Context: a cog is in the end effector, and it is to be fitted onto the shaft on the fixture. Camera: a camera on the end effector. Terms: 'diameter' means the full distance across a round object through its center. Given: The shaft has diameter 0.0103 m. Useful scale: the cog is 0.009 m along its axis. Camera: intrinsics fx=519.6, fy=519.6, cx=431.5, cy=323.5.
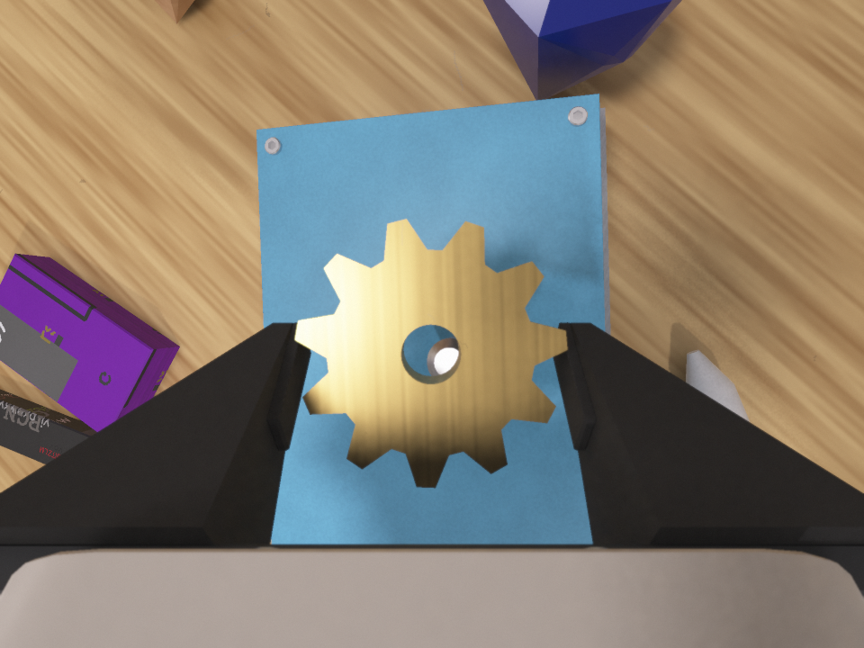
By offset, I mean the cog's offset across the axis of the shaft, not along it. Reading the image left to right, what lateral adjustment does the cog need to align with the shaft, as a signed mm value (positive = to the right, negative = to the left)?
+2.6 mm
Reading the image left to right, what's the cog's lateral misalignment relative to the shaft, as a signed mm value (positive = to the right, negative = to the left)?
-2.6 mm
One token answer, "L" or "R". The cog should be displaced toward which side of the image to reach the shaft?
R
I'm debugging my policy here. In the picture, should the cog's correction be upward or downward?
Downward
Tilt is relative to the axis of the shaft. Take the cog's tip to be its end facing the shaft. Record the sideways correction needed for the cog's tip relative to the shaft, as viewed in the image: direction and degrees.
Right, 11°
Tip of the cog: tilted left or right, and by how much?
Left by 11°
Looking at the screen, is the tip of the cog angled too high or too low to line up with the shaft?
Too high
